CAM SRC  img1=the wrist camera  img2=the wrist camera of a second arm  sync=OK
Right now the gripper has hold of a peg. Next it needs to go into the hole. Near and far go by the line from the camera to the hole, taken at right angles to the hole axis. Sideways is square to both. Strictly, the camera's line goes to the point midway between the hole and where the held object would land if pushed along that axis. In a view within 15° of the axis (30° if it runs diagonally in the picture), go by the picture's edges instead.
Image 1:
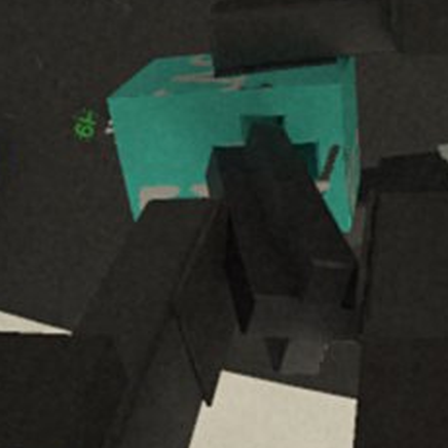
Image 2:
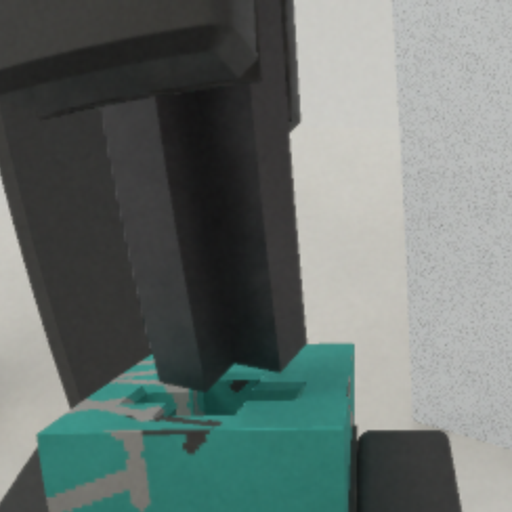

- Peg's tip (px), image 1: (254, 167)
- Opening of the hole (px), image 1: (268, 163)
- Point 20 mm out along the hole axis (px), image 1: (242, 218)
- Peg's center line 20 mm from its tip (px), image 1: (275, 224)
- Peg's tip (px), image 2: (226, 348)
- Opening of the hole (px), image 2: (214, 391)
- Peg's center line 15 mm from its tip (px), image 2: (205, 218)
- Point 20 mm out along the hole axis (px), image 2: (206, 203)
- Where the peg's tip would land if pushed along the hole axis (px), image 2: (228, 388)
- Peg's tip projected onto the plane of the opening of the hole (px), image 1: (259, 157)
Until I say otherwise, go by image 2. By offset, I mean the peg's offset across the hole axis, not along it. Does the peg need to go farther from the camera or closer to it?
Closer to the camera, by 1.1 mm.
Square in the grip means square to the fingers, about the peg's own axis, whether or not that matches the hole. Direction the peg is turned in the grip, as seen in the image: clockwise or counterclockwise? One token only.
clockwise
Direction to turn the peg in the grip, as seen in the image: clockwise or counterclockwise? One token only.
counterclockwise
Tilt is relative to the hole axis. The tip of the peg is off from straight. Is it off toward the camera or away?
away
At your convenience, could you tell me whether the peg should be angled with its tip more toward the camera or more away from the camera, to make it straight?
Toward
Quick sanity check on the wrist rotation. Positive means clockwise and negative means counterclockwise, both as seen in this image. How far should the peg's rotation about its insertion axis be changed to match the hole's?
-23°
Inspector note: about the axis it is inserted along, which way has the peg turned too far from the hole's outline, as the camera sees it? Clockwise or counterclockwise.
clockwise
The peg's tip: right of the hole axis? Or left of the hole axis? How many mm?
1.5 mm right
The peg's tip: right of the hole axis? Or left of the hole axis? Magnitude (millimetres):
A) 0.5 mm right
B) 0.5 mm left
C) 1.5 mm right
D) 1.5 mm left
C
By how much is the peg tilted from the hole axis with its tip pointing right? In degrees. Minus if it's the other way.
6
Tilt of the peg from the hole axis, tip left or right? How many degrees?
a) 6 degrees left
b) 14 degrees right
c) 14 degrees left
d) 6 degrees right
d
